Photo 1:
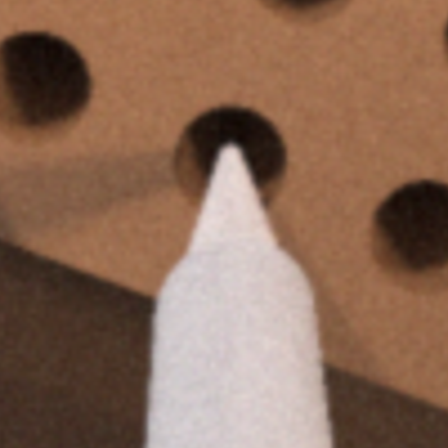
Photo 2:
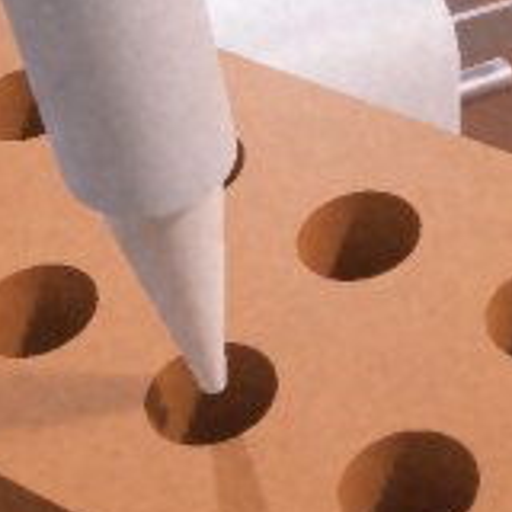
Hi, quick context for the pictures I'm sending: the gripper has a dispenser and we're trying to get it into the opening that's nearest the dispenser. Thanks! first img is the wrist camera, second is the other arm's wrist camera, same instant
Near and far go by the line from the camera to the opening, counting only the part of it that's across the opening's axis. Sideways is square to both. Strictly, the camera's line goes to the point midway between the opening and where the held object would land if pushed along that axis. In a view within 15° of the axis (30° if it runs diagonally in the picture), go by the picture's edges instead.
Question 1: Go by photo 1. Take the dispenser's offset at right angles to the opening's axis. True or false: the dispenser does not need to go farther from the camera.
False

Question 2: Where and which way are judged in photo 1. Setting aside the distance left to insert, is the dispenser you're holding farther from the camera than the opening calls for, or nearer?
Nearer

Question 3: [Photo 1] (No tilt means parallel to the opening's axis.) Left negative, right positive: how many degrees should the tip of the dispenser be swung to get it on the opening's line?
6°
